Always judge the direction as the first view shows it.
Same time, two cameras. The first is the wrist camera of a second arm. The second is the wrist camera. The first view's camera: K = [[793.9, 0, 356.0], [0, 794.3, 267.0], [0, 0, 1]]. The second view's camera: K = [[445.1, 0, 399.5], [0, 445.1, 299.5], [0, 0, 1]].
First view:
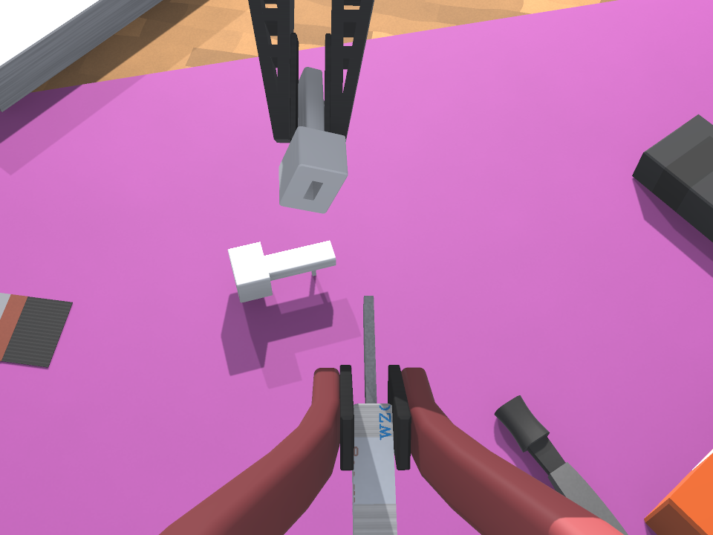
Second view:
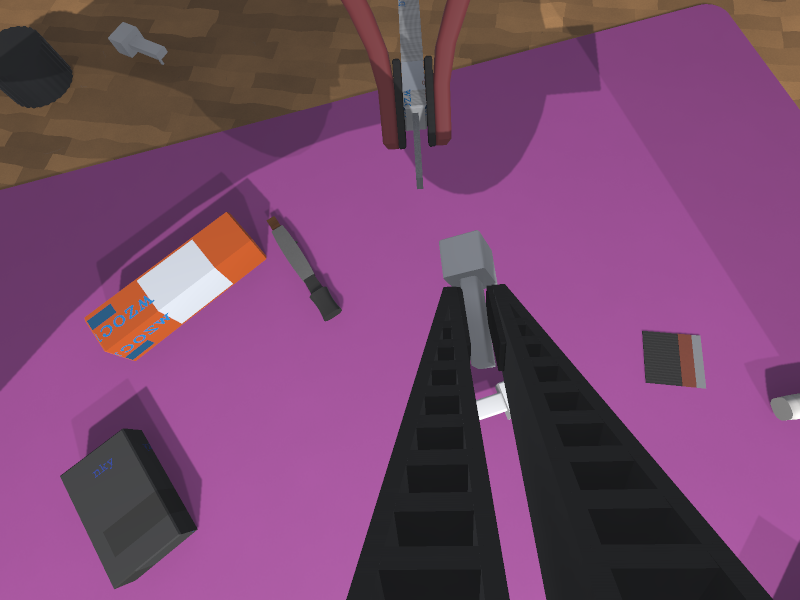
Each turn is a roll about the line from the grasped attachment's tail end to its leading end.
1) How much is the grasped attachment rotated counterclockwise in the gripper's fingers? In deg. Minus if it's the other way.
-20.2
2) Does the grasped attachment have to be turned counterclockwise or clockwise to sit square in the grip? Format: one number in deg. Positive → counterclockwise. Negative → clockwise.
20.2
